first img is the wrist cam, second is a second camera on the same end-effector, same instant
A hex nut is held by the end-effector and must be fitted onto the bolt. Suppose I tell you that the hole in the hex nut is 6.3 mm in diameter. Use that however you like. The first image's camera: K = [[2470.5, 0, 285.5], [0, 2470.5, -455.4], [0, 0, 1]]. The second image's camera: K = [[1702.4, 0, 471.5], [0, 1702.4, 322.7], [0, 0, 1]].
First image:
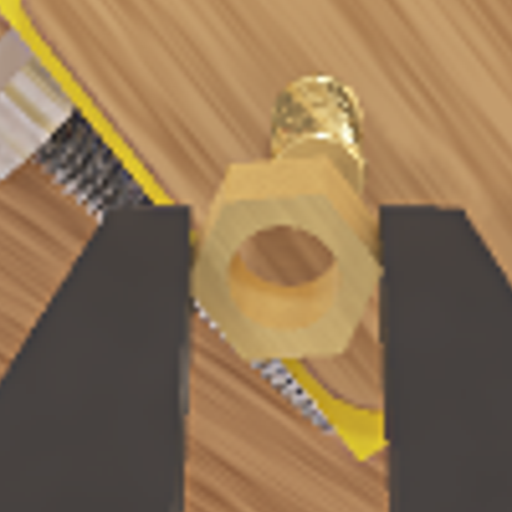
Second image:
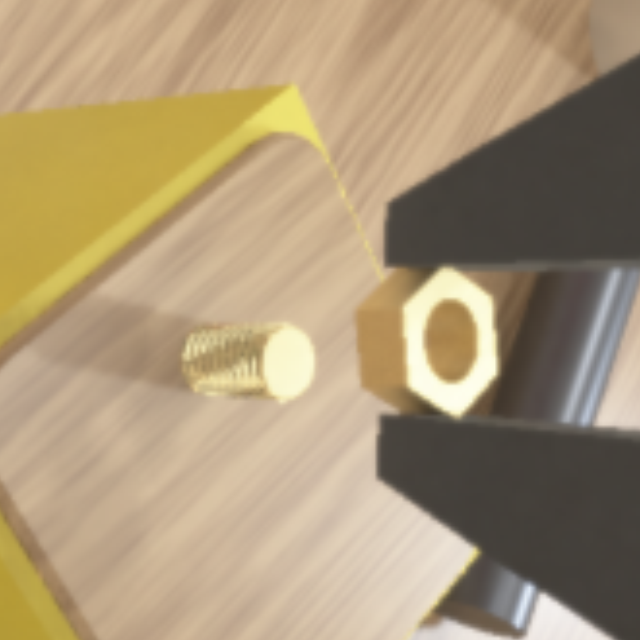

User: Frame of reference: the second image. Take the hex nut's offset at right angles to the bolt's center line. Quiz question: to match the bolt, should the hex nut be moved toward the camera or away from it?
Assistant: Toward it
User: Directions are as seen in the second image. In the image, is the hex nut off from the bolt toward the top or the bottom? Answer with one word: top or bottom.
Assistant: top
